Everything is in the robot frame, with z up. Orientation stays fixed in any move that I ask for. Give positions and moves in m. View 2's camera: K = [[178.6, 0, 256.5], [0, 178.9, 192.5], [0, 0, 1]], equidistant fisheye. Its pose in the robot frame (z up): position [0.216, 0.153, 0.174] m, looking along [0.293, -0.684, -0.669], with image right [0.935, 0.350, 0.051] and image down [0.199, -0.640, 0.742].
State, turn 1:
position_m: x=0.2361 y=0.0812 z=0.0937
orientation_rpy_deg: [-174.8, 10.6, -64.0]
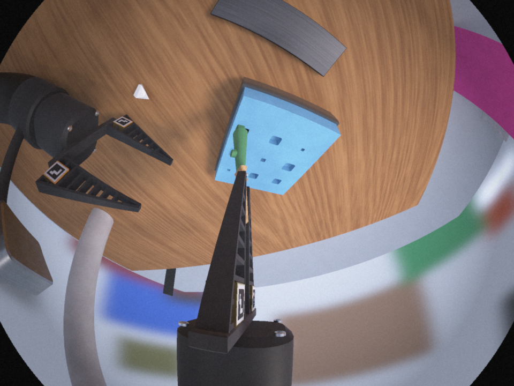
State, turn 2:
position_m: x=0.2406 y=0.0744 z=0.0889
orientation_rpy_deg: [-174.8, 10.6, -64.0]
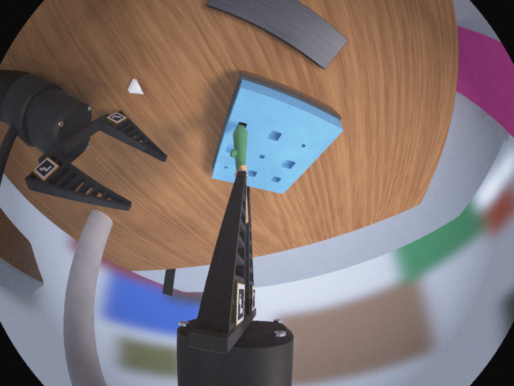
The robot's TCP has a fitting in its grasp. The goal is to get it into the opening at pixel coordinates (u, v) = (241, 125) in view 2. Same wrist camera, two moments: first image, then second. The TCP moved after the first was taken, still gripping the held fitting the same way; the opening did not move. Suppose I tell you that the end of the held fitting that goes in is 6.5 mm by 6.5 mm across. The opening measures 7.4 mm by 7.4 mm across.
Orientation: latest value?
[-174.8, 10.6, -64.0]

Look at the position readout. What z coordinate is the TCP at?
0.0889

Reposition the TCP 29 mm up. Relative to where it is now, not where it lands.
x=0.0000 y=0.0000 z=0.0290

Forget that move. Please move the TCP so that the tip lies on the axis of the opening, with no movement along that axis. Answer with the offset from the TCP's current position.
x=0.0019 y=-0.0030 z=-0.0006
